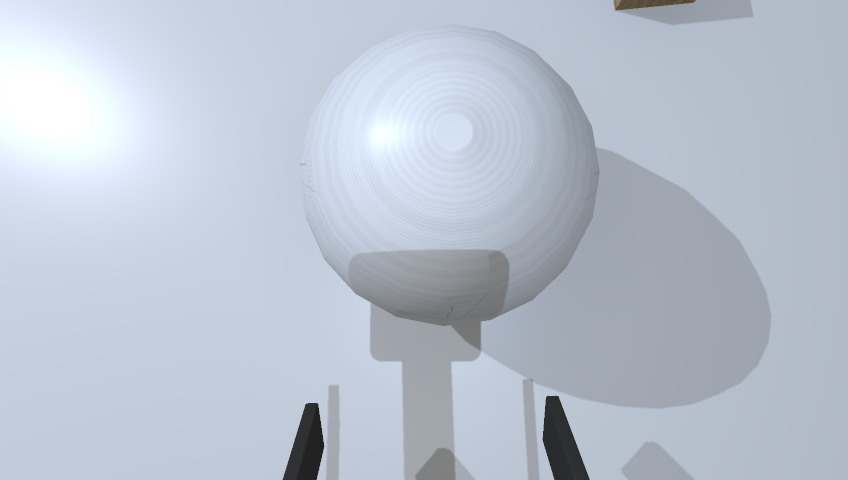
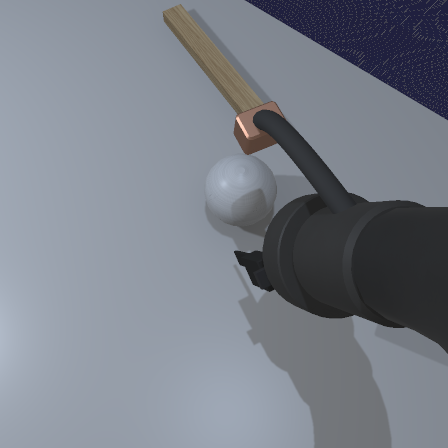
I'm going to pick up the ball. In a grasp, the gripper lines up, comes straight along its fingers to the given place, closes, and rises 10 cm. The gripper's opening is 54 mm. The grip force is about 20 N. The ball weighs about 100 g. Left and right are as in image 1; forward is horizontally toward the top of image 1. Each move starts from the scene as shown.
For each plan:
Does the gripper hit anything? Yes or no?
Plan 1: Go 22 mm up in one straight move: No
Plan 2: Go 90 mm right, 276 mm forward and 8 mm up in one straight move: Yes
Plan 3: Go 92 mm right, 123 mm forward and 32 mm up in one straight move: Yes
